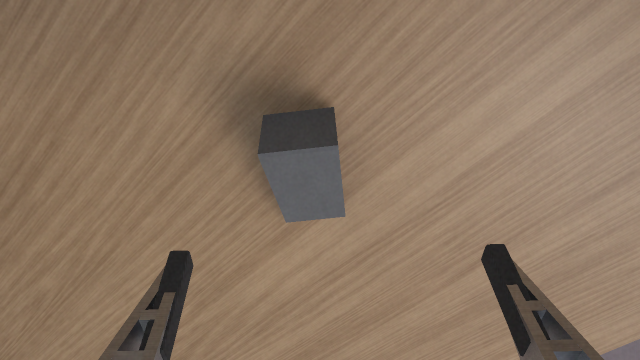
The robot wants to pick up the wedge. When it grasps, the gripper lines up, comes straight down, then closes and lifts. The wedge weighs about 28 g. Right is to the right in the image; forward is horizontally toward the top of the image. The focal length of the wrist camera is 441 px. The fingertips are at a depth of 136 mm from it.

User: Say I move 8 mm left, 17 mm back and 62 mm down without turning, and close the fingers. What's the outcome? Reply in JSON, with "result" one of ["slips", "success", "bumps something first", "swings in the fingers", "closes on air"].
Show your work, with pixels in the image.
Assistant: Open fingertips: (208, 176) and (412, 173)
Their height above the table: 13 mm
Way in: clear.
The fingers overlap it by 8 mm from their tips.
Width at the pads: 31 mm
Once gripped, the pads press on it about 5° from head-on.
Weight: about 28 g
Center of mass: (305, 166), 2 mm horizontally from the middle of where it's gripped
The pads can hold that.
Answer: {"result": "success"}
